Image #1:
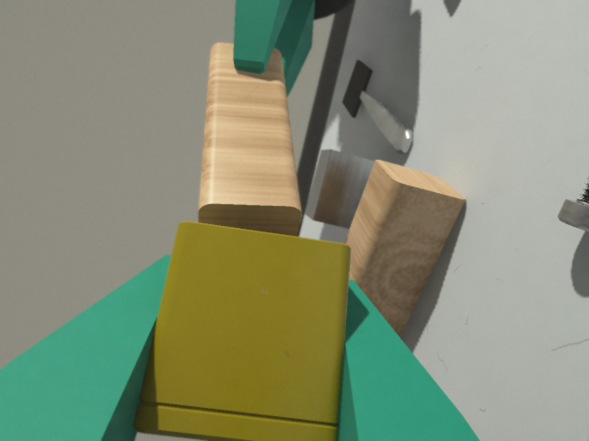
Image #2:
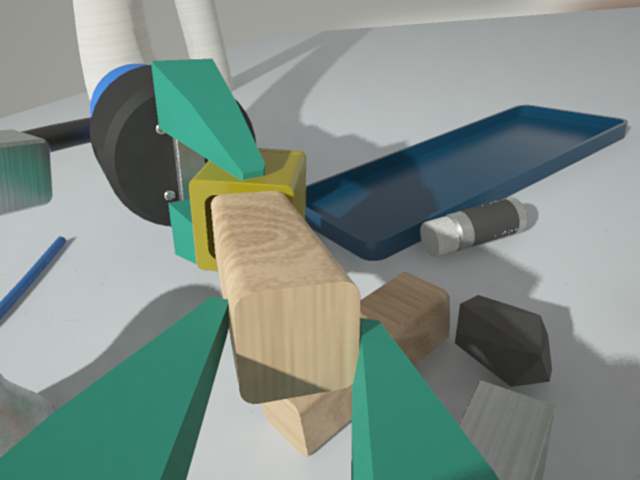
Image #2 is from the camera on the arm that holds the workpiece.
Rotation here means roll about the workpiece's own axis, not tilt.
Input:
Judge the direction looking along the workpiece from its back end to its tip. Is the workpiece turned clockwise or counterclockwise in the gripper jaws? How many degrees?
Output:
9.1 deg counterclockwise
